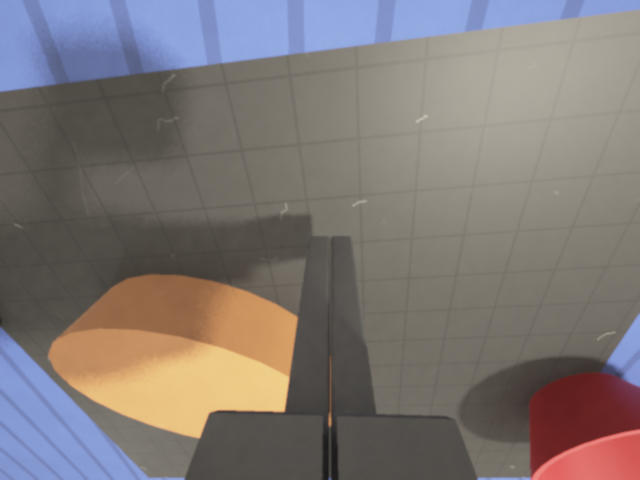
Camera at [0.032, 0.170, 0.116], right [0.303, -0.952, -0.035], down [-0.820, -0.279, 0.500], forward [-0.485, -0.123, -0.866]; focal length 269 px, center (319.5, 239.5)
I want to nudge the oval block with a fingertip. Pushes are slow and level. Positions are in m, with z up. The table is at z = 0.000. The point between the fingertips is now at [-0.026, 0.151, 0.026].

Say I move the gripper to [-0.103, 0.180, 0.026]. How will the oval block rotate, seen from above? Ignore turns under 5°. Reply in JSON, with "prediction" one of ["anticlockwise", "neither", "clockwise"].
{"prediction": "neither"}
